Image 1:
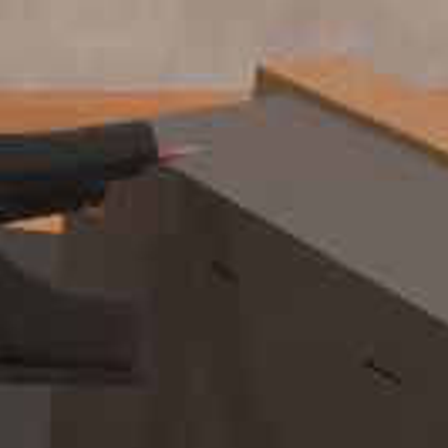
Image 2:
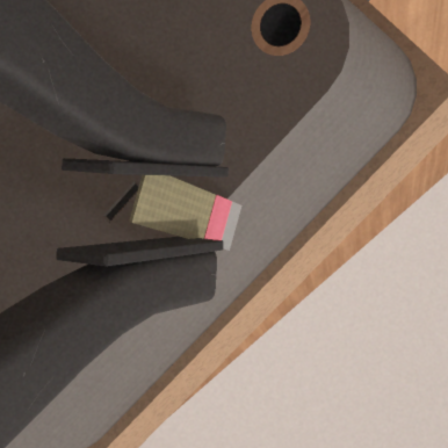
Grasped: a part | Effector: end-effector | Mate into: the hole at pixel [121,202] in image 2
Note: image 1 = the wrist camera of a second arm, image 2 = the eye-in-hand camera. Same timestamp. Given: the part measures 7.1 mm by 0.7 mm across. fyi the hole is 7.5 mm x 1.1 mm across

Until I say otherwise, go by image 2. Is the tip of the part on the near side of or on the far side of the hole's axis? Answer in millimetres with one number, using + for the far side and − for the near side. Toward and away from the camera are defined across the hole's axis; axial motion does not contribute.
-20.2
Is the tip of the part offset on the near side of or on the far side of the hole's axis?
Near side
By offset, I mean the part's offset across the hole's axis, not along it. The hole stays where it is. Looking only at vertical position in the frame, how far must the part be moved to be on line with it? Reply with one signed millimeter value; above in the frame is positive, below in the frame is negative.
+2.0 mm
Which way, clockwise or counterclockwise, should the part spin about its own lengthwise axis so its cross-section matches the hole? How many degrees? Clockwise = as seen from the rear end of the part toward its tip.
31° clockwise
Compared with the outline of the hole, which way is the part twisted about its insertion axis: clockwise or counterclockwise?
It's twisted counterclockwise.
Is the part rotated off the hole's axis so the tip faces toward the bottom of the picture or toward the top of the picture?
Down
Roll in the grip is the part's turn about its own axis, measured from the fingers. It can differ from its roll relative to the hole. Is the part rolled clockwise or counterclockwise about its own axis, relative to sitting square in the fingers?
Clockwise
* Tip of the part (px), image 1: (186, 152)
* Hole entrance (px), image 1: (220, 271)
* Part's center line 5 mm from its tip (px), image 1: (160, 157)
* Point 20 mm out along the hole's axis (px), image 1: (120, 295)
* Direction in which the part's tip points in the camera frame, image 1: [0.87, -0.24, 0.43]
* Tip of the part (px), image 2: (233, 227)
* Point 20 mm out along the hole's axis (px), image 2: (53, 193)
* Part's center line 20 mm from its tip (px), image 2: (178, 208)
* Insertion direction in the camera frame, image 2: [0.42, 0.08, 0.91]
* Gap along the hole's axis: 0.8 mm
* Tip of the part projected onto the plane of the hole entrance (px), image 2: (235, 227)
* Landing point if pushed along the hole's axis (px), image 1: (190, 151)
